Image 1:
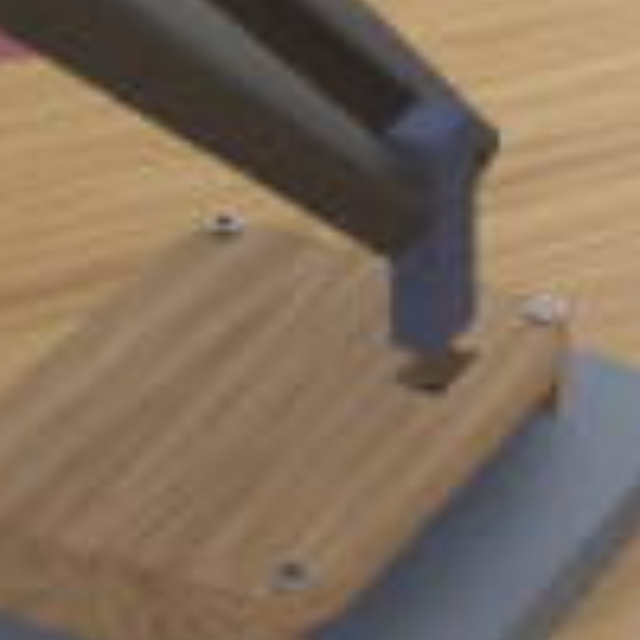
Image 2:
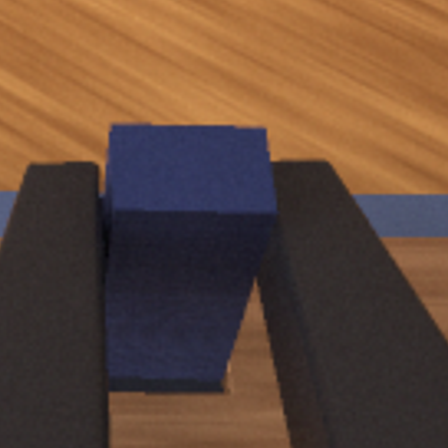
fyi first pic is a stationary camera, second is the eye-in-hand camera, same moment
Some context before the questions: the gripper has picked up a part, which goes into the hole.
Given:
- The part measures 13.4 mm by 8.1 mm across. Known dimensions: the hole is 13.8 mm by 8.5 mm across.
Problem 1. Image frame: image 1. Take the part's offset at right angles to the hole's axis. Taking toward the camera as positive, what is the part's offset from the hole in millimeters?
-1.4 mm
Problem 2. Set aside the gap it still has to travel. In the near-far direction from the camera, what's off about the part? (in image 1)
It's too far from the camera.
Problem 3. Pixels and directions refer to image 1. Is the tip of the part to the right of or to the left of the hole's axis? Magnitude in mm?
left, 0.2 mm
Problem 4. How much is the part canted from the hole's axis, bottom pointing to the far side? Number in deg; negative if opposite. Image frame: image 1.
2
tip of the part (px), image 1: (434, 331)
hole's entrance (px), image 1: (435, 367)
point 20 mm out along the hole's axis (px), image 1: (436, 254)
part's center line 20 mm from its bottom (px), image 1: (433, 219)
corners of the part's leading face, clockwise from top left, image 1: (430, 304), (477, 316), (438, 359), (390, 346)
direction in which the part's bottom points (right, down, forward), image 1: [0.01, 0.80, 0.60]
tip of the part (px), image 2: (155, 340)
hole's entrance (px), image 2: (163, 353)
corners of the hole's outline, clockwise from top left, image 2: (100, 315), (222, 316), (230, 393), (102, 391)
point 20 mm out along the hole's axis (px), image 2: (174, 273)
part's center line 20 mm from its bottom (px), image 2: (173, 256)
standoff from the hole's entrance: 5.6 mm
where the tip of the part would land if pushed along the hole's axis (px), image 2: (153, 360)
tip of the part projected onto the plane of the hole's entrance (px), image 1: (434, 363)
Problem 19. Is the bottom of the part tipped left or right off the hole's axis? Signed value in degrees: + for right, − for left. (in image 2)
-2
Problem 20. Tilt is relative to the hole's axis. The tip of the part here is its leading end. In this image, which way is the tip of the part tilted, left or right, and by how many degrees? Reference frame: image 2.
Left, 2 degrees
